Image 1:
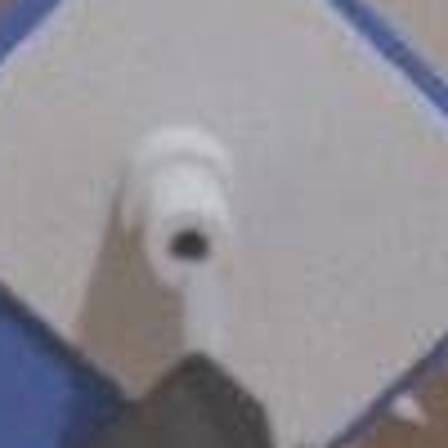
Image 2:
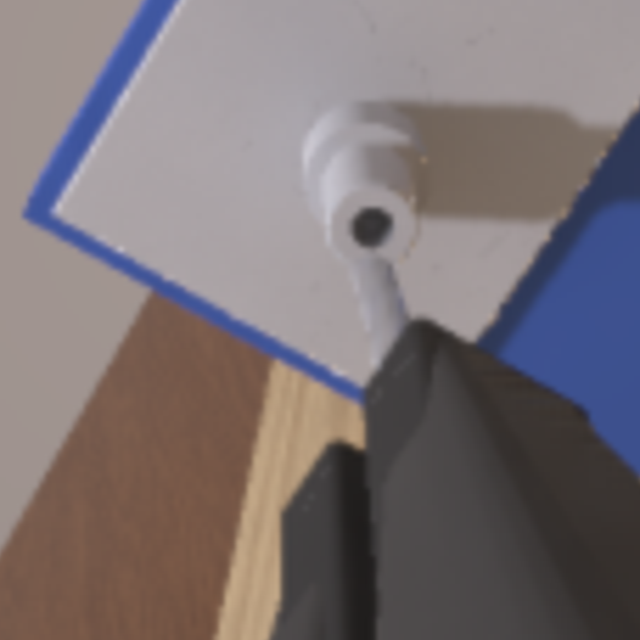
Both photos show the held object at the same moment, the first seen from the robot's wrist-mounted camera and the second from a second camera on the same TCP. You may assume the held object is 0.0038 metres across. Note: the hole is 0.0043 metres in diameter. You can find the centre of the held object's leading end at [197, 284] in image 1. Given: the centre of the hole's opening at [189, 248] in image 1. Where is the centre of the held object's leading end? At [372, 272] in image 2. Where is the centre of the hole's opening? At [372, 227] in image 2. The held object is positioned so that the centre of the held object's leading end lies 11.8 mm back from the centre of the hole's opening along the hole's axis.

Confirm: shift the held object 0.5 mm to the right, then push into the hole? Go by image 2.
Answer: Not yet. Tilt the held object's back end 4 degrees to the left, pivoting on its leading end. Then make that move, and push it straight in.
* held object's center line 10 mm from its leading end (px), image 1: [201, 331]
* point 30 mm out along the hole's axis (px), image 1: [211, 366]
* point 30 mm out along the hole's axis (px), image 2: [388, 352]
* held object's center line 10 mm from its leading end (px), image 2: [385, 316]
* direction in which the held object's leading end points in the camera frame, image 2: [-0.09, -0.30, 0.95]
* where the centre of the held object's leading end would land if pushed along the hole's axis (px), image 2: [367, 228]
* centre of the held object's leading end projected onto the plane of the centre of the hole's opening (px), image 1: [189, 243]
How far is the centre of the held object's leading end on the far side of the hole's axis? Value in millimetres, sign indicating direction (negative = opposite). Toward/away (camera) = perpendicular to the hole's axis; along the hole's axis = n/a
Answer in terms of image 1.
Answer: -0.5
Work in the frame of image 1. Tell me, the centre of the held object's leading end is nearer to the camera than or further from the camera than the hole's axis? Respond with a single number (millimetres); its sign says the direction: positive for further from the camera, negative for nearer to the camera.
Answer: -0.5
